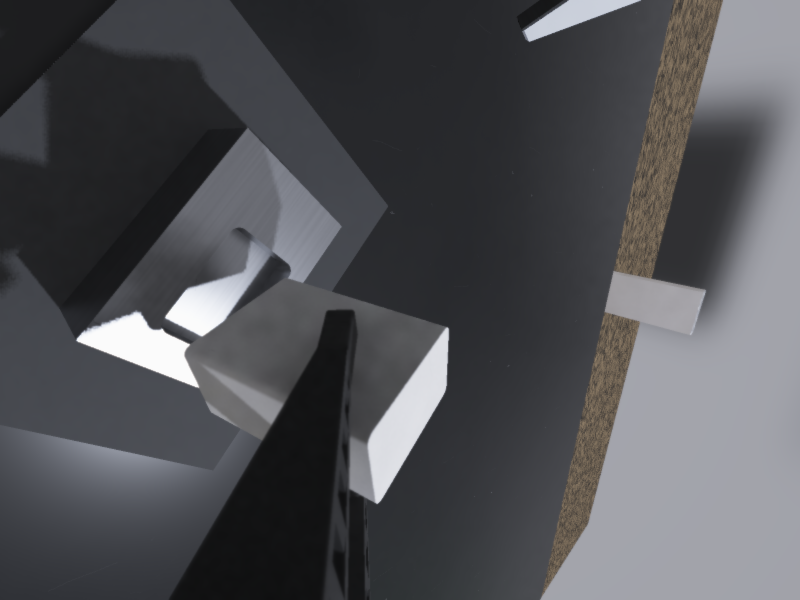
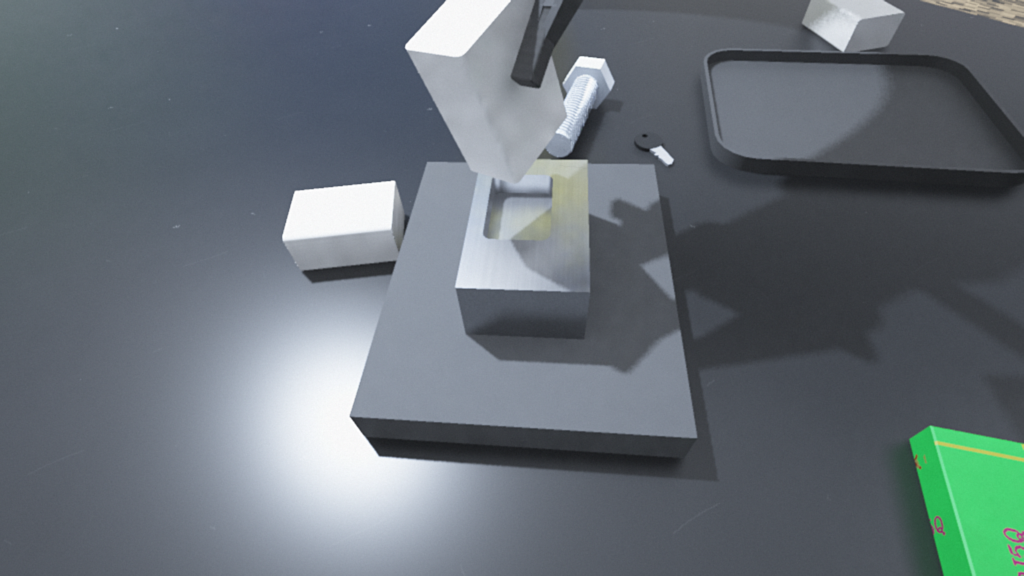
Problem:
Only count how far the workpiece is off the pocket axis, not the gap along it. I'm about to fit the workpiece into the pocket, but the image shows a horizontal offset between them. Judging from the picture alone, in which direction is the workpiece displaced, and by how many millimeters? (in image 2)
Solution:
Right, 1 mm.
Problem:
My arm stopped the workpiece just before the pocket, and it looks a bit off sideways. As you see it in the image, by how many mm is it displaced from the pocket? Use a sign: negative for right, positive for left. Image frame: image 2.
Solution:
-1 mm
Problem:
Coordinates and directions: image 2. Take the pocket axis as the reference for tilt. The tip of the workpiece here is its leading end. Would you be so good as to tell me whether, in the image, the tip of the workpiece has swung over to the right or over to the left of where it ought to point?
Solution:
It has swung 15° over to the right.
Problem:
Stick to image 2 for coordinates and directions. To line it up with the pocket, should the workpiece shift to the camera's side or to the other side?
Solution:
the camera's side
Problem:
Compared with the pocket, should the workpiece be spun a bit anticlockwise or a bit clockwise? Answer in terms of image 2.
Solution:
anticlockwise
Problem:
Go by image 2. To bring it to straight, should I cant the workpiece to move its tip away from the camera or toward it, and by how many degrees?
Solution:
Tip toward the camera, 7°
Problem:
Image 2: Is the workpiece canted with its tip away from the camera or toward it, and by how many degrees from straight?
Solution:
Tip away from the camera, 7°
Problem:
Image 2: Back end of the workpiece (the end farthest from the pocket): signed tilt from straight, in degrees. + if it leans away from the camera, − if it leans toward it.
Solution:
-7°
